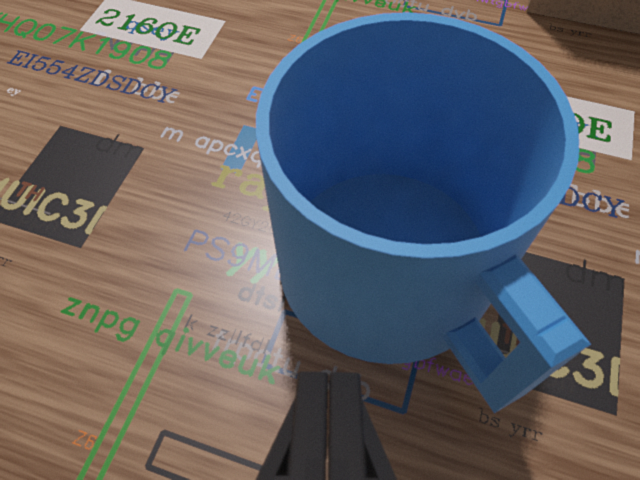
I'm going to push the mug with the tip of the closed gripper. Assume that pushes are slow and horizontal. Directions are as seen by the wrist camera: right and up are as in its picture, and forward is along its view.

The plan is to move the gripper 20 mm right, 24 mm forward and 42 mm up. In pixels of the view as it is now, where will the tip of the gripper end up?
[402, 201]

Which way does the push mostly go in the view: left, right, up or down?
up

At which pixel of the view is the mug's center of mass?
[403, 225]

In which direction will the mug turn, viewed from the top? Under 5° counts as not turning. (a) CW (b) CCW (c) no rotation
c
